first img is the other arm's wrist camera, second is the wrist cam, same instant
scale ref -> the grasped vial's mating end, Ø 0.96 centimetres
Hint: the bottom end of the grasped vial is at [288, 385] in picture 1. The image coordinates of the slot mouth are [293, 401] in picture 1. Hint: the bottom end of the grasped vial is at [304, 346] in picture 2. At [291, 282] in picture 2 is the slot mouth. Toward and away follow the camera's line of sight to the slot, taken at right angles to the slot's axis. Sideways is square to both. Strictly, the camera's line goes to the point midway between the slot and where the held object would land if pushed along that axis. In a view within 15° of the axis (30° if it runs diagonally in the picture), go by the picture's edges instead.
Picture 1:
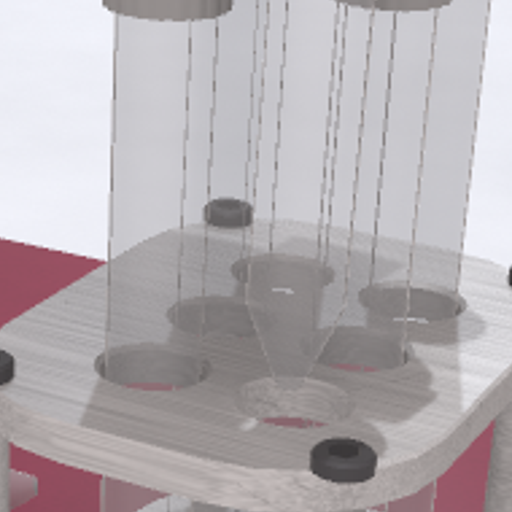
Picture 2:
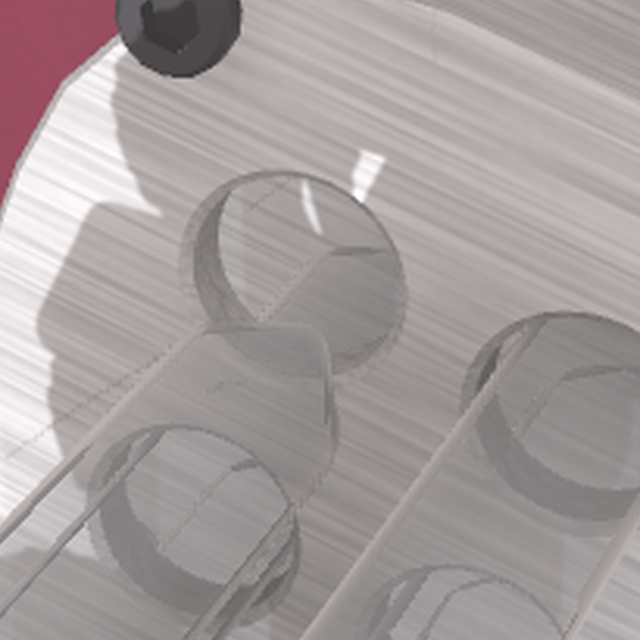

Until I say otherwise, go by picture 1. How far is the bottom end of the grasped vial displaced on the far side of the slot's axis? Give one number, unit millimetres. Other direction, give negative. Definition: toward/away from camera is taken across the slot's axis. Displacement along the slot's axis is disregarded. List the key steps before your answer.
Picture 1: tip at [288, 385], slot at [293, 401]
Picture 2: tip at [304, 346], slot at [291, 282]
Let g be the gap along the axis, d the offset away from picture 1's camera, and s the offset to the right in picture 1
s ≈ -0.6 mm
In picture 1 it looks 1.5 mm out along the axis: 0.91 g + 0.42 d = 1.5
In picture 2 it looks 2.6 mm across the axis (right is positive): 0.65 d - 0.76 s = 2.6
Solving: g = 0.1 mm, d = 3.3 mm
Answer: +3.3
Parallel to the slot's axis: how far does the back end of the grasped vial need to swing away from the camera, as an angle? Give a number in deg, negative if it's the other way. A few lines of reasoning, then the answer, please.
If it were straight, the grasped vial would be seen about 66° from end-on
It's seen about 66° from end-on
Its back end leans 66 - 66 = 0°
Answer: 0
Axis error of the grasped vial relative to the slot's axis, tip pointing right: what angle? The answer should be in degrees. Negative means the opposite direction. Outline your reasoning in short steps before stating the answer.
Tip at [288, 385]
30 mm back along its center line: [313, 86]
If it were straight, that would be at [310, 86]
The difference has a component of 3.2 px right
At about 10.99 px/mm, that's 3.2 / 10.99 = 0.3 mm
Its back end leans asin(0.3 / 30) = 1° that way, so its tip points left
Answer: -1
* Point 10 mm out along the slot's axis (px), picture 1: [301, 305]
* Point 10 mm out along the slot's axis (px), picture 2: [219, 362]
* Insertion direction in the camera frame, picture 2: [0.44, -0.38, 0.82]
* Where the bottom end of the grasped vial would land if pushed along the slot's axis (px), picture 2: [305, 344]
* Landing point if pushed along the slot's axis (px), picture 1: [288, 387]
